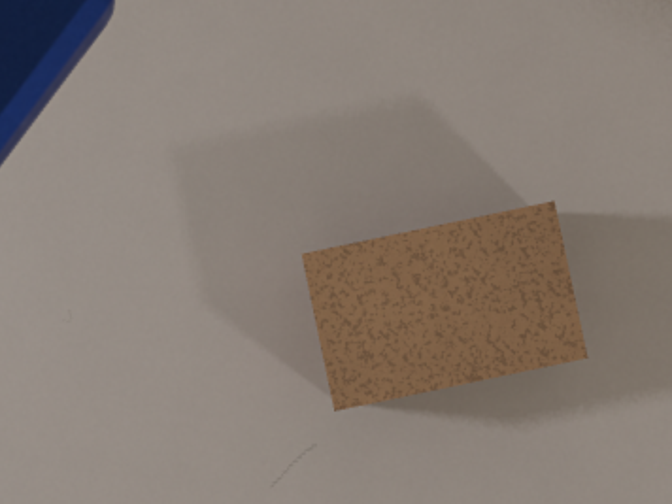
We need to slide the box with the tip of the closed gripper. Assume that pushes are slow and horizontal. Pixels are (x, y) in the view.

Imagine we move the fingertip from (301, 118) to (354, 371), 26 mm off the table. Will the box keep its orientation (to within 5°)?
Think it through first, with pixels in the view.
In the view, it goes mostly down.
The center of mass is at (439, 306).
The push's line passes left of the center of mass.
Pushing down, left of the center of mass, turns it counterclockwise.
Answer: No
